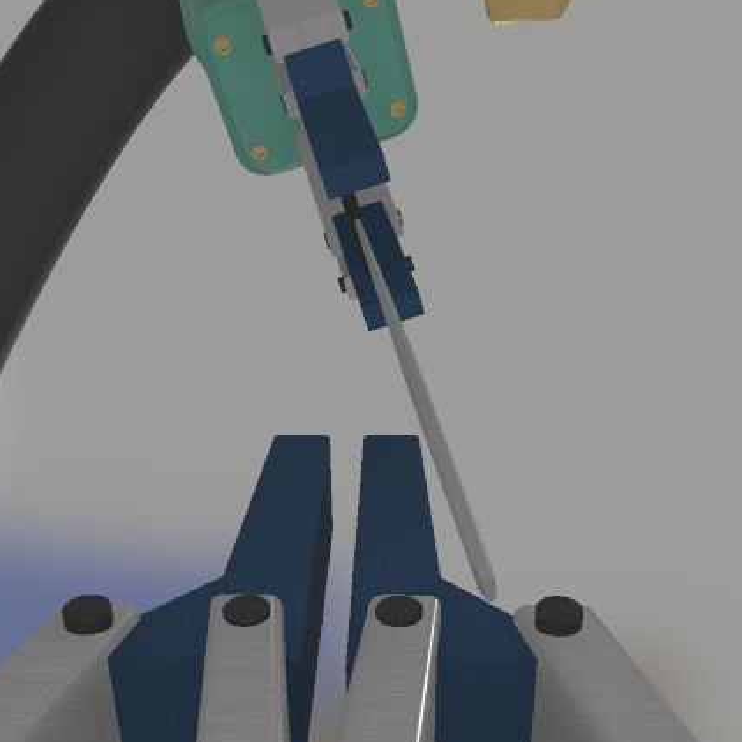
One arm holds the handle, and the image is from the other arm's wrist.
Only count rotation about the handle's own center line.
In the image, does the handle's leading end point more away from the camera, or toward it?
toward
